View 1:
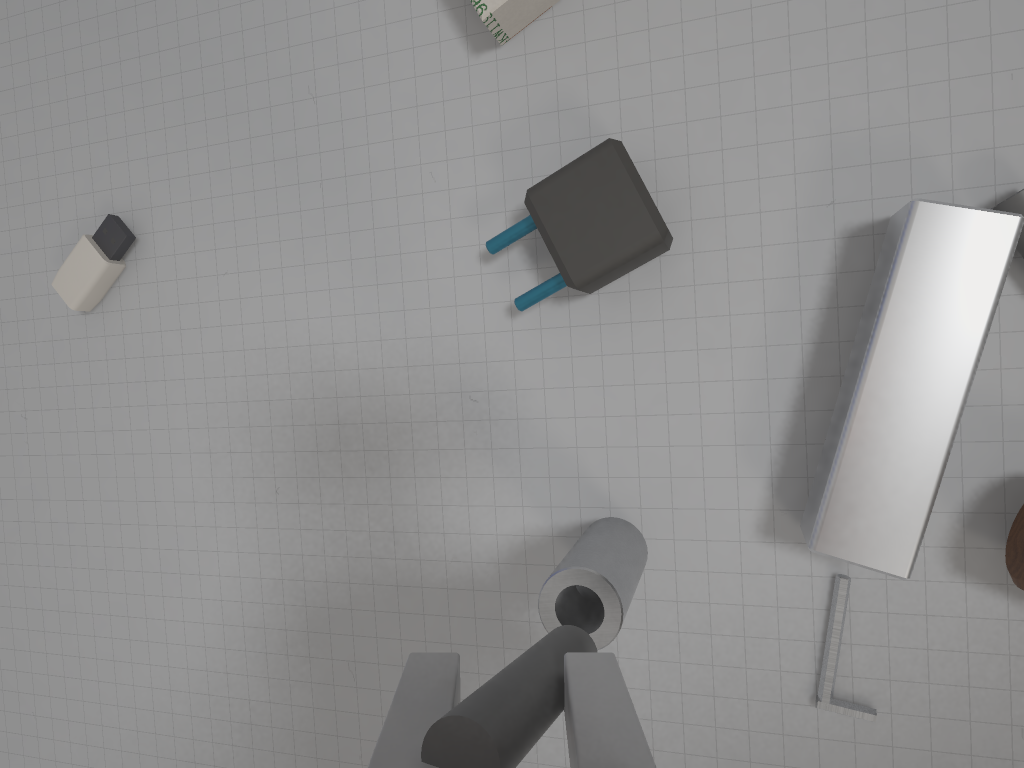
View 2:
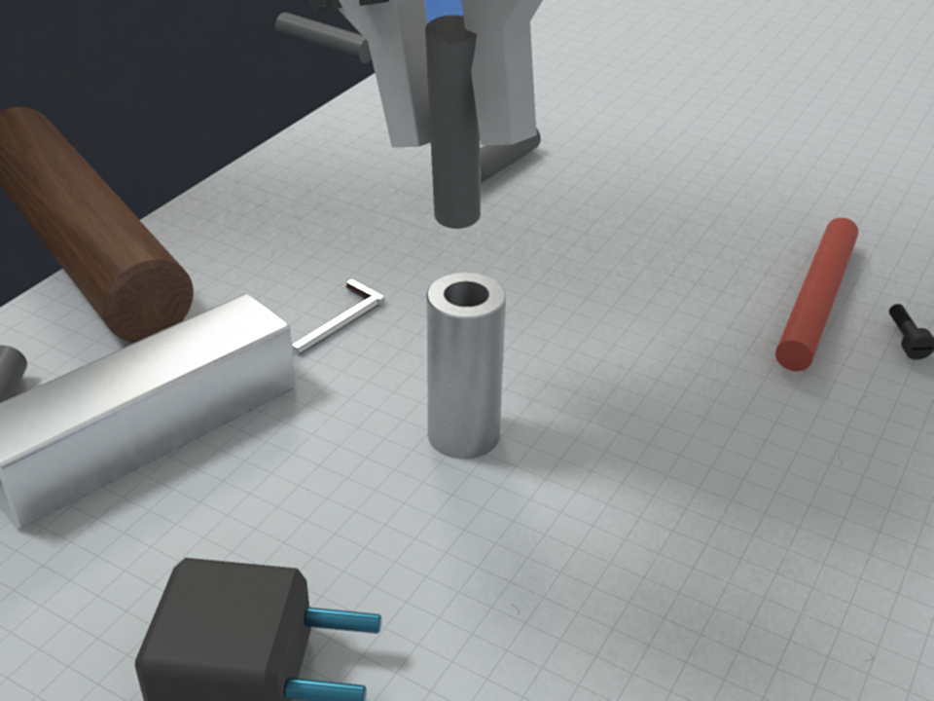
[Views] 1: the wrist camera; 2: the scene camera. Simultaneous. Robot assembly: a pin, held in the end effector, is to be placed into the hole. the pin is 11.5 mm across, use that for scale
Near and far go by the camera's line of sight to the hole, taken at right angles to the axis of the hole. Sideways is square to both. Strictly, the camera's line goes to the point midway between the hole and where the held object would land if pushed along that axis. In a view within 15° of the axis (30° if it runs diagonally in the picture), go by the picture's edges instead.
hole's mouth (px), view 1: (579, 610)
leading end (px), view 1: (570, 654)
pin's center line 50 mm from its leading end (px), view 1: (462, 759)
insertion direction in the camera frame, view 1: [0.31, -0.06, 0.95]
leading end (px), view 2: (457, 213)
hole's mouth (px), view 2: (466, 294)
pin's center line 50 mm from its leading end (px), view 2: (452, 32)
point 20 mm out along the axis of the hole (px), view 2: (467, 226)
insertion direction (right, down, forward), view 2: [-0.02, 0.79, 0.61]
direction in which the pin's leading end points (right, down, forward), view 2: [0.02, 0.69, 0.73]
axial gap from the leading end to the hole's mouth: 0.023 m
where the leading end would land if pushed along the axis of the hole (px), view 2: (456, 289)
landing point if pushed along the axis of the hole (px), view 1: (592, 611)
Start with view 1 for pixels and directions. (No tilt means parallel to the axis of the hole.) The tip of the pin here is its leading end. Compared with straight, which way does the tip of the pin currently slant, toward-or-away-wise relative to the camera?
Away from the camera
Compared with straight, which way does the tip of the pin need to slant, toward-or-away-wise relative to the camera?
Toward the camera
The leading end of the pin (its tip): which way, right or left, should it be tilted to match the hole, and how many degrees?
Left, 7°
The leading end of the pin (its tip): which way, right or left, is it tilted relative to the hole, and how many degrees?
Right, 7°
